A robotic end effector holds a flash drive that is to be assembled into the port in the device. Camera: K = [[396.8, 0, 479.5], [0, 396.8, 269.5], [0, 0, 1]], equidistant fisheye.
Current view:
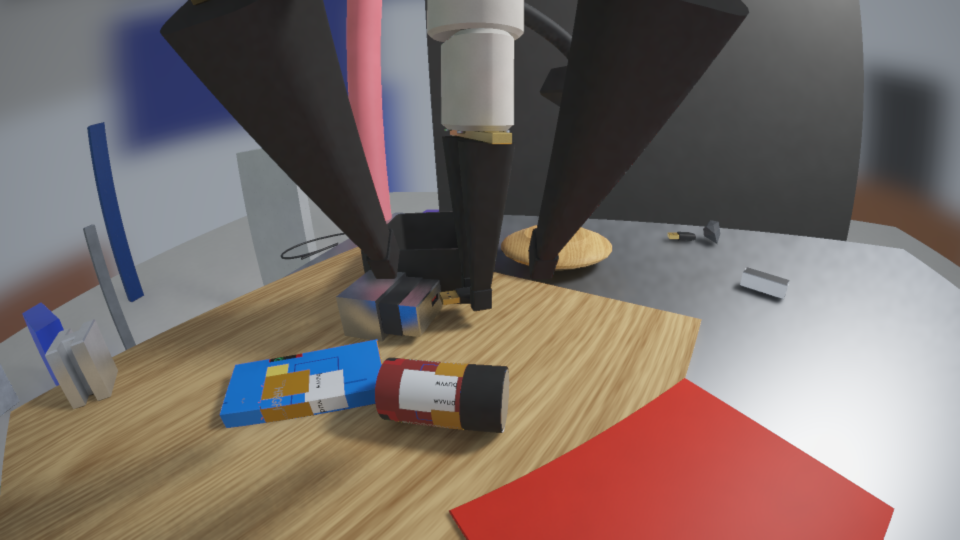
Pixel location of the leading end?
(441, 298)

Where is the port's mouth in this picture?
(434, 300)

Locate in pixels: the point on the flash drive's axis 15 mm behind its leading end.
(461, 296)

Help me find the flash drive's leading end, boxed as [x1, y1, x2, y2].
[439, 292, 443, 305]

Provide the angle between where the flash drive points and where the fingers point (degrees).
90

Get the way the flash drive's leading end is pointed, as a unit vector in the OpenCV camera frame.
[-0.95, 0.12, -0.28]

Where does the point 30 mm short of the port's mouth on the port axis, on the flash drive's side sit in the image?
(475, 303)

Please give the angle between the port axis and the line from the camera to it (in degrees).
69

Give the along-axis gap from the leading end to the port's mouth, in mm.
5.1

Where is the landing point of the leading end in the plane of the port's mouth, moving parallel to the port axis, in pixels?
(434, 298)

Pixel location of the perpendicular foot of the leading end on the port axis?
(441, 300)

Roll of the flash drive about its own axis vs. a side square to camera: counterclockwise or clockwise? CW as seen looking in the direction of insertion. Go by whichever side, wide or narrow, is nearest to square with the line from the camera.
counterclockwise

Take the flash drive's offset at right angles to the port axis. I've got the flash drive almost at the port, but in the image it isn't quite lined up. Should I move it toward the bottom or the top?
bottom

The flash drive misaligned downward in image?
No

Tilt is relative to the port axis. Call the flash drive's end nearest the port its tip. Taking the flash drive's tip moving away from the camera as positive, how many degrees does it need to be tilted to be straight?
31°

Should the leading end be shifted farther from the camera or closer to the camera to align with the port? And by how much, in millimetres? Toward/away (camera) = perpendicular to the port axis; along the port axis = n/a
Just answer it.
1.2 mm farther

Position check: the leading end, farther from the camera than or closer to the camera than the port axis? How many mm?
1.2 mm closer

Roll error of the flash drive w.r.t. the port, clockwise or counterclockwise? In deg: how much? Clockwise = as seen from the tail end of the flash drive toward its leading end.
Unclear from this view: probably between 22° clockwise and 6° counterclockwise. A closer look or another angle would help.

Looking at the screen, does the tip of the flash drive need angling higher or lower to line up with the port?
Higher

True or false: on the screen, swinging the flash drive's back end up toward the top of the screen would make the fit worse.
True
